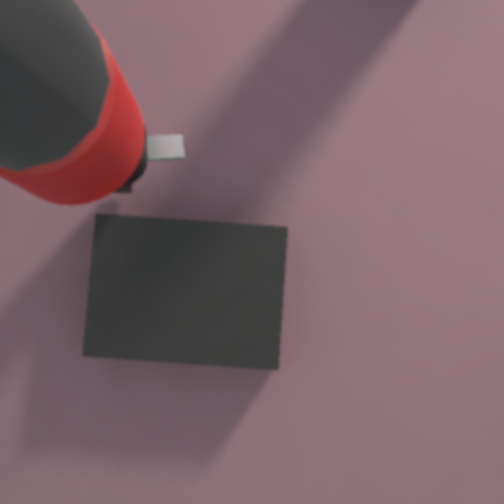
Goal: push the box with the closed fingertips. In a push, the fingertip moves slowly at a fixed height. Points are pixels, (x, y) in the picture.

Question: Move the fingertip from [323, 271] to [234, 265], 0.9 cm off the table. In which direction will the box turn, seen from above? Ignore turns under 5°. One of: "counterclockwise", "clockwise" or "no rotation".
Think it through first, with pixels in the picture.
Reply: In the picture, it goes mostly left.
The center of mass is at [188, 291].
The push's line passes above the center of mass.
Pushing left, above the center of mass, turns it counterclockwise.
Answer: counterclockwise
